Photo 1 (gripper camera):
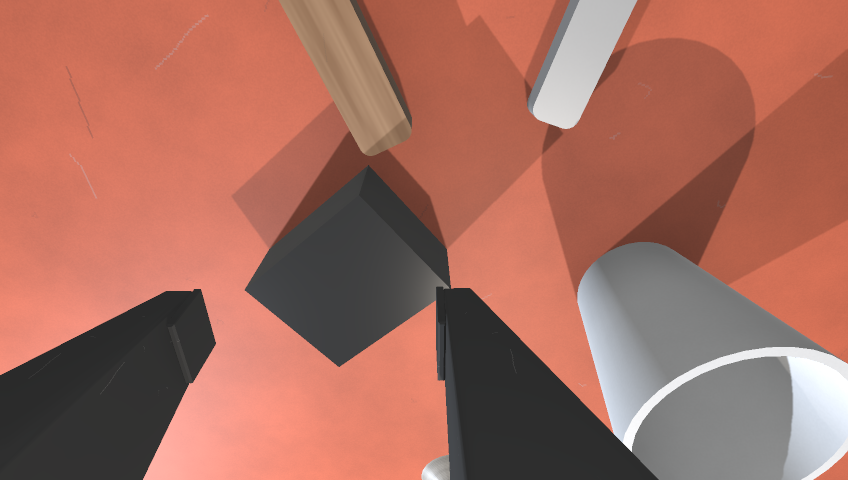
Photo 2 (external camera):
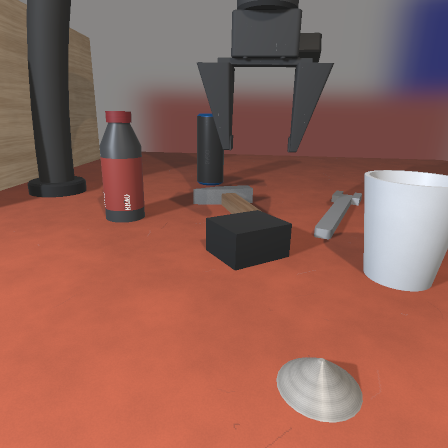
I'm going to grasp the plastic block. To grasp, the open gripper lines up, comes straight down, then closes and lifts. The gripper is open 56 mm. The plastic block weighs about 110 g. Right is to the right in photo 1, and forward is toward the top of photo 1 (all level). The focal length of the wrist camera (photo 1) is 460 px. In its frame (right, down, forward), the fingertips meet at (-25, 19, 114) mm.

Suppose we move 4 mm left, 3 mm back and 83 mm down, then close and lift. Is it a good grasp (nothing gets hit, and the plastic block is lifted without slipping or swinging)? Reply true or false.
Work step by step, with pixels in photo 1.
Open fingertips: (284, 200) and (420, 198)
Their height above the table: 16 mm
Way in: clear.
The fingers overlap it by 19 mm from their tips.
They meet a corner or a slope.
That's too steep for friction to hold.
Answer: false
